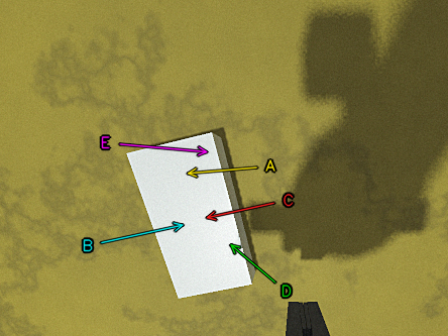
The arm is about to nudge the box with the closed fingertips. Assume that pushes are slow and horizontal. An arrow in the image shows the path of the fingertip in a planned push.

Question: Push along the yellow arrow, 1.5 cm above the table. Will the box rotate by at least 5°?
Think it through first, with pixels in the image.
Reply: The push goes from (256, 167) to (188, 173).
In the image, it goes mostly left.
The center of mass is at (199, 220).
The push's line passes above the center of mass.
Pushing left, above the center of mass, turns it counterclockwise.
Answer: Yes.
